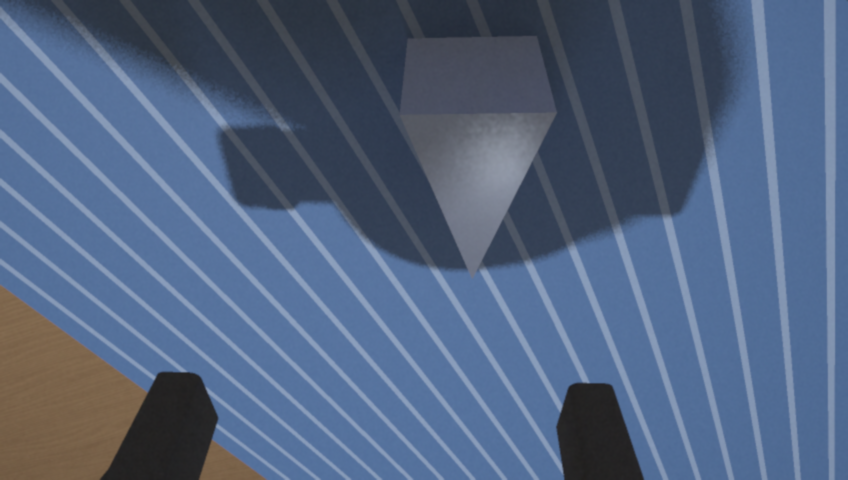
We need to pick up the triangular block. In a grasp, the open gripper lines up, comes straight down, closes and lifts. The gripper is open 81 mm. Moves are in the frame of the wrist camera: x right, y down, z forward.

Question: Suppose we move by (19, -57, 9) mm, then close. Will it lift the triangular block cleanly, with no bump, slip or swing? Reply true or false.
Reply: true

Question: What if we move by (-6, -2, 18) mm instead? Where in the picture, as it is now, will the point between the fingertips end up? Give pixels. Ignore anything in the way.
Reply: (368, 375)

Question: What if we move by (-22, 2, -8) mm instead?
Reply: (280, 424)

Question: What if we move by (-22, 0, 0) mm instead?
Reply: (288, 403)

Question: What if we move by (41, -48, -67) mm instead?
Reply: (698, 150)

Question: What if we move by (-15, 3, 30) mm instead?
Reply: (337, 385)

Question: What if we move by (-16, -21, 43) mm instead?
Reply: (341, 293)

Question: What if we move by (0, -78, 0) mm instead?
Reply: (385, 62)
